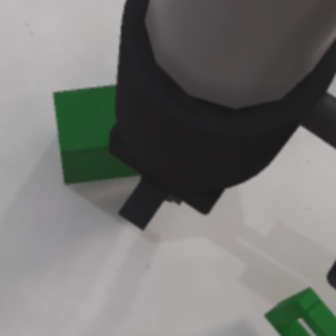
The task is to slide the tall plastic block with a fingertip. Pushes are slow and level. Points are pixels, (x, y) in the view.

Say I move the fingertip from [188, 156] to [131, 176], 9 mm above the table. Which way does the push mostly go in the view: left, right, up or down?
left

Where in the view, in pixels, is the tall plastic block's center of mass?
[105, 135]

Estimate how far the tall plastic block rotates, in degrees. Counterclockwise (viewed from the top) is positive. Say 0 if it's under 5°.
-42
